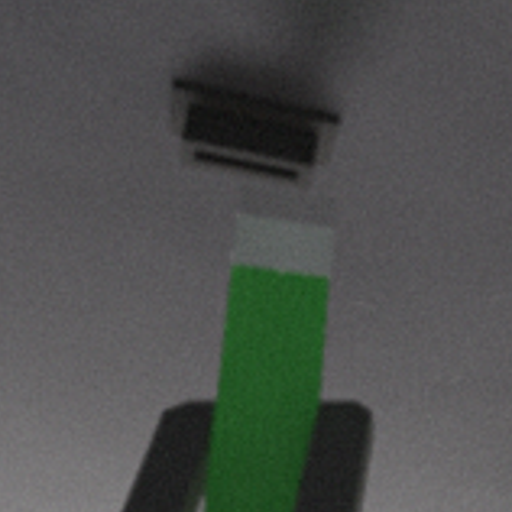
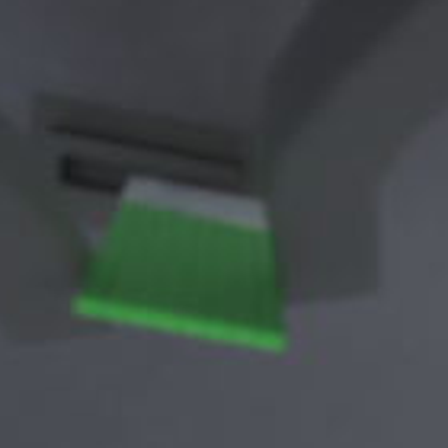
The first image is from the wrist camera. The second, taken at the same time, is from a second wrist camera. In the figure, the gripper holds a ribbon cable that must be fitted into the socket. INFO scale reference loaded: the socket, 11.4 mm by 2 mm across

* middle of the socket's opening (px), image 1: [246, 166]
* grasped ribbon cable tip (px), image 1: [288, 192]
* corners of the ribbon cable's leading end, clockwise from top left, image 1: [241, 182], [335, 197], [334, 202], [240, 187]
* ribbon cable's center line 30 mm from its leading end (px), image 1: [264, 447]
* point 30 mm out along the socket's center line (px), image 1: [199, 413]
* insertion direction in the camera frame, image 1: [0.05, -0.90, 0.42]
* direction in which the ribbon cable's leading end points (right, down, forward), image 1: [0.00, -0.92, 0.39]
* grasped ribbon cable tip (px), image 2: [202, 198]
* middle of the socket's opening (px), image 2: [137, 184]
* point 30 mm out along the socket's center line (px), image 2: [75, 243]
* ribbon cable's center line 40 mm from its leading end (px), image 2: [181, 317]
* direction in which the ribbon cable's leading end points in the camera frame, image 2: [-0.04, -0.28, 0.96]
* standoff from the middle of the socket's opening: 2 mm
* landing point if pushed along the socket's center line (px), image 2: [205, 194]
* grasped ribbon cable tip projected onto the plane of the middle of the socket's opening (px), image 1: [291, 174]
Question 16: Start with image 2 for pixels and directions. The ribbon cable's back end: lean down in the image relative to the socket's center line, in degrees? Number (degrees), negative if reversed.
1.8
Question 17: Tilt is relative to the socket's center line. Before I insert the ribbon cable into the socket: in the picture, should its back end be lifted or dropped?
Lifted
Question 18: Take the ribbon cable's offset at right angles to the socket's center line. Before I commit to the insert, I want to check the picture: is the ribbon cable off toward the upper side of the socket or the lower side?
It's off toward the lower side in the picture.
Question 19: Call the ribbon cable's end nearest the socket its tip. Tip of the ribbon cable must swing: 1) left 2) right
2
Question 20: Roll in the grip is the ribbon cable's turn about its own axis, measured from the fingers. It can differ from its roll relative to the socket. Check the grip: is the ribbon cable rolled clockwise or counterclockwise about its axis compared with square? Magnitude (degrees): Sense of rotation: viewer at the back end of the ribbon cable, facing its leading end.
clockwise, 19.5°
